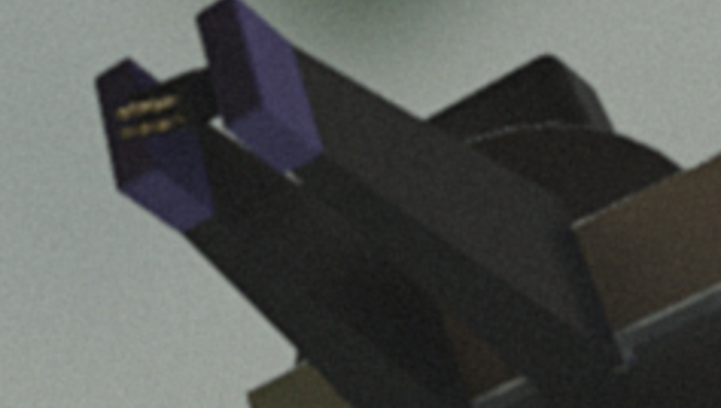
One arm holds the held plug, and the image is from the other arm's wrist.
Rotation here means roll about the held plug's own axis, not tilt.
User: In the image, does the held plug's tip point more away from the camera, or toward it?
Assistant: toward

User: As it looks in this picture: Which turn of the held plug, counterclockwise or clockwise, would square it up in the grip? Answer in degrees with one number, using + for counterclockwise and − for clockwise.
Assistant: 18

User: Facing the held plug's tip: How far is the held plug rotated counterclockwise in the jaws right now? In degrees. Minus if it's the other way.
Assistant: -18
